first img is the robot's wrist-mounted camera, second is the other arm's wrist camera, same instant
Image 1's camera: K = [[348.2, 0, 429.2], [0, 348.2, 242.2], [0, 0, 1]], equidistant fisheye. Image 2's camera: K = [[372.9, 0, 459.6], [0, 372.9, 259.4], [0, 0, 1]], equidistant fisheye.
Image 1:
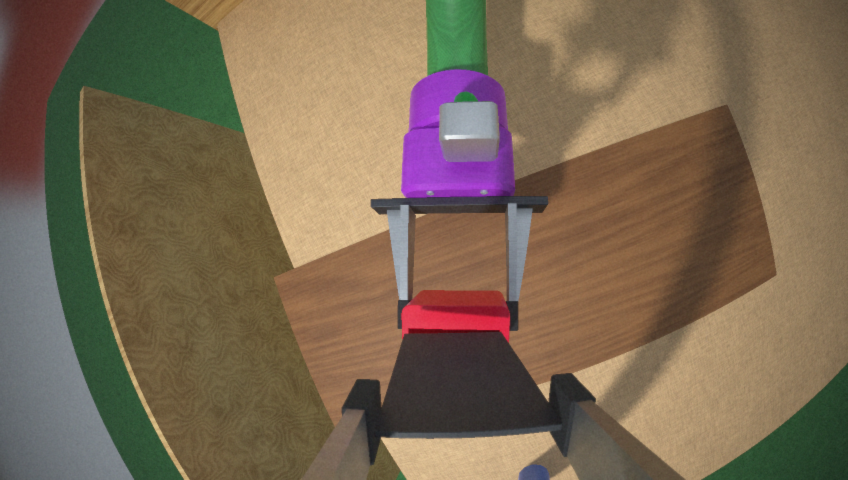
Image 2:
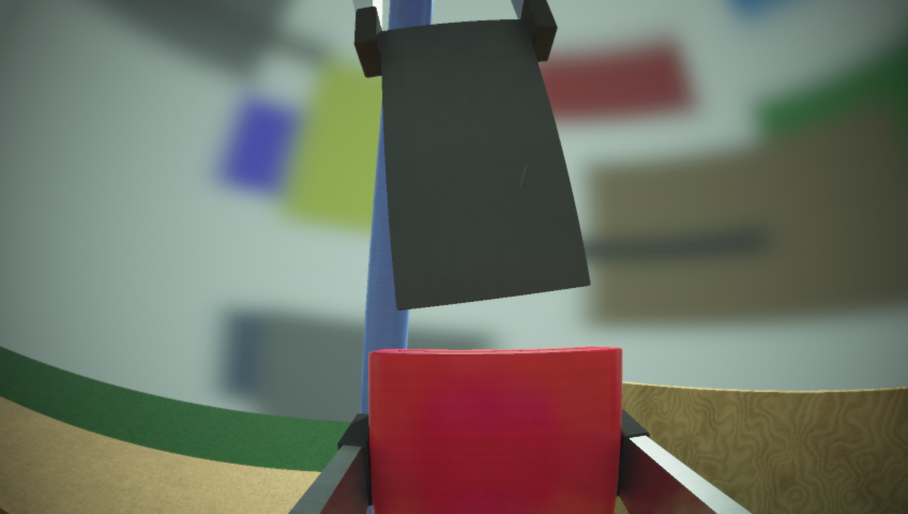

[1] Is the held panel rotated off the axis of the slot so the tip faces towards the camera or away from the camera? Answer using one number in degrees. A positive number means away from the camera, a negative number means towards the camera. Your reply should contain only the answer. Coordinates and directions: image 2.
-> 1
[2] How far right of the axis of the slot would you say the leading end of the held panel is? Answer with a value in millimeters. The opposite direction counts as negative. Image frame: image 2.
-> -0.3
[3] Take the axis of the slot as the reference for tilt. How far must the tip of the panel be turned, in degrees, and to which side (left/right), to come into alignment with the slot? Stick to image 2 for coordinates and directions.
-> 7 degrees, left
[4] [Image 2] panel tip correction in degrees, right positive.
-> -7
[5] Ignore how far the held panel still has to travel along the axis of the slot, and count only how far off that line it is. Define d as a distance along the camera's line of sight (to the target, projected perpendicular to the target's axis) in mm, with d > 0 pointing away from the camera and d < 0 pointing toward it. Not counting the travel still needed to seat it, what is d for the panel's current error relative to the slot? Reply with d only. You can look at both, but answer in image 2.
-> -2.7
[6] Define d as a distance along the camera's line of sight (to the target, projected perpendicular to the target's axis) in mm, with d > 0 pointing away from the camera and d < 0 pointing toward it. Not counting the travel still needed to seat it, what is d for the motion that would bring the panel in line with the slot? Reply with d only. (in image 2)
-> 2.7
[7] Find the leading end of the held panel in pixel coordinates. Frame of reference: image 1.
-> (453,334)
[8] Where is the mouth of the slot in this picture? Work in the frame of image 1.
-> (453,332)
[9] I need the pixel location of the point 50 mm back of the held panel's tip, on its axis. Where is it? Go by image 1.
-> (459,370)
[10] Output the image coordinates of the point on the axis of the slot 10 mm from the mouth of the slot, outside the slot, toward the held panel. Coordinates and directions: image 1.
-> (452,337)
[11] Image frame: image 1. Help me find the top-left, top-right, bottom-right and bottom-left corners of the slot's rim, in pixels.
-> (408,328), (500,329), (499,335), (408,333)
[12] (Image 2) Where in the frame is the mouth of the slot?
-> (498,351)
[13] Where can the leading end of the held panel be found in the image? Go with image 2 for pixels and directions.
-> (496,298)
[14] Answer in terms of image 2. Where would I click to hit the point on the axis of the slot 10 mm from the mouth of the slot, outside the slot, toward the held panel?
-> (497,313)
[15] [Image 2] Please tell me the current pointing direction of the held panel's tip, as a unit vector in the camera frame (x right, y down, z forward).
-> [0.12, 0.97, -0.20]
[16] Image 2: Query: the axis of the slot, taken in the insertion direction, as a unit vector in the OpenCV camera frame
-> [0.00, 0.98, -0.20]
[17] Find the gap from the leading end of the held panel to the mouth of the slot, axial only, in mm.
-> 13.8 mm
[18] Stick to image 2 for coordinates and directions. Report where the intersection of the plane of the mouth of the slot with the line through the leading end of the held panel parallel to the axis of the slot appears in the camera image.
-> (496,351)
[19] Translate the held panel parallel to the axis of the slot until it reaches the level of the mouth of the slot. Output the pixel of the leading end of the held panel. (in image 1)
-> (454,327)
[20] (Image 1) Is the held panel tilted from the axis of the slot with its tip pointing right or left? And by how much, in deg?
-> Left, 7°
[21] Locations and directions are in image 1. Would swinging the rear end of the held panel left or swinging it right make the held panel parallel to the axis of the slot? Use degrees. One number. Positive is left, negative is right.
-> 7
